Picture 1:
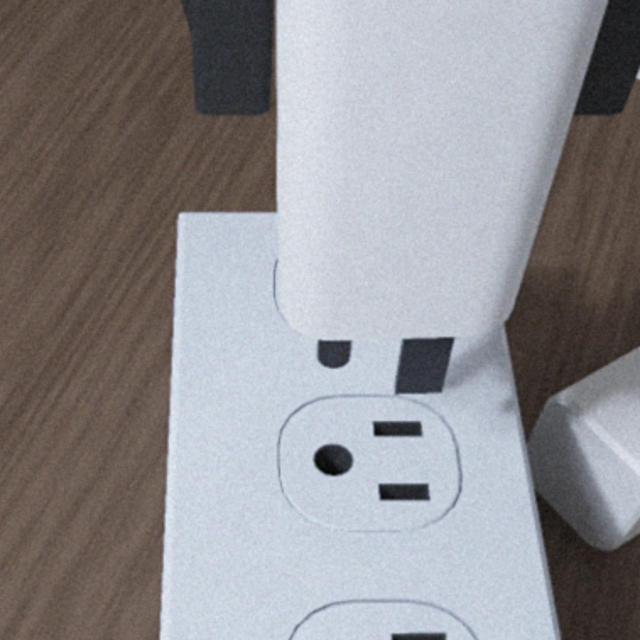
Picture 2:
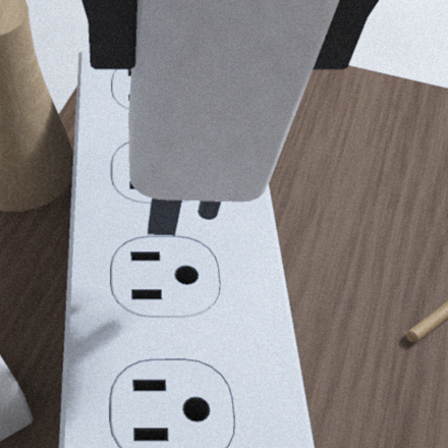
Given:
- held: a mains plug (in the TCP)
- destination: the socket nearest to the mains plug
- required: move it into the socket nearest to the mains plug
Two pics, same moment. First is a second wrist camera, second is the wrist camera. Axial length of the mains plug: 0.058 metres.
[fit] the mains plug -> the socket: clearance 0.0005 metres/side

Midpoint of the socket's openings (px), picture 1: [369, 459]
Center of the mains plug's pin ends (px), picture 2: [182, 212]
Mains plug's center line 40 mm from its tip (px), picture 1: [415, 61]
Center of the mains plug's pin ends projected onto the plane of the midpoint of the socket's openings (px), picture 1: [356, 459]
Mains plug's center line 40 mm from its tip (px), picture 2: [219, 33]
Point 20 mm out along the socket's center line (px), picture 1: [387, 373]
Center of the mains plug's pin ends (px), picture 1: [376, 357]
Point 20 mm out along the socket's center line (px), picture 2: [171, 222]
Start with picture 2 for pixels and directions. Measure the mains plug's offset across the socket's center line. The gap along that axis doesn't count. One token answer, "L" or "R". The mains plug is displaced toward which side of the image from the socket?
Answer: R
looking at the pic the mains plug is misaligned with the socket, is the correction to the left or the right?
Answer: to the left
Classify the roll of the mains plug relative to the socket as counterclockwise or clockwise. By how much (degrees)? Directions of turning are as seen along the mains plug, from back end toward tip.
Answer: 0°
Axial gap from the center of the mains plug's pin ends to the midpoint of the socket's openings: 23 mm
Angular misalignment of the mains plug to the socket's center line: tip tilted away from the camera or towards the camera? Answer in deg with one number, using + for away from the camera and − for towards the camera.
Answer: 0
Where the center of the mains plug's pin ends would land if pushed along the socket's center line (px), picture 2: [172, 275]
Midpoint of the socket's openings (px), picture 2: [164, 275]
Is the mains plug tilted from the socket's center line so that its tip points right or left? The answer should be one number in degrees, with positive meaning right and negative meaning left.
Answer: -2
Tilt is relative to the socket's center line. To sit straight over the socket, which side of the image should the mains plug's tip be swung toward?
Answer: Right
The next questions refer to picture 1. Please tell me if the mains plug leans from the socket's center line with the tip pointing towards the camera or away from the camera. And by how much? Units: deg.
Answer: Away, 1°
